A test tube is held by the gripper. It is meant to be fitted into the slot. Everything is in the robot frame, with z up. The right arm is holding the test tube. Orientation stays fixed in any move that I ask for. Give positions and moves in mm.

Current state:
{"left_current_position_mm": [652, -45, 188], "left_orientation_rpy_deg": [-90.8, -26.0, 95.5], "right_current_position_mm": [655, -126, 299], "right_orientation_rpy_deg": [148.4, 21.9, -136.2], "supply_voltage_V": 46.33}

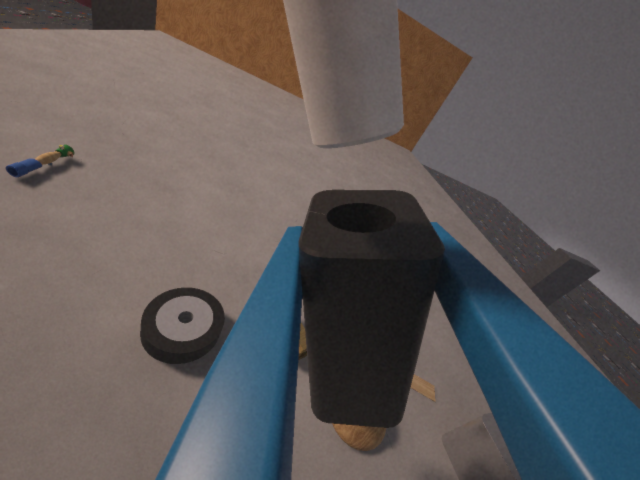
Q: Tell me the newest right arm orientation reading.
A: [148.4, 21.9, -136.2]
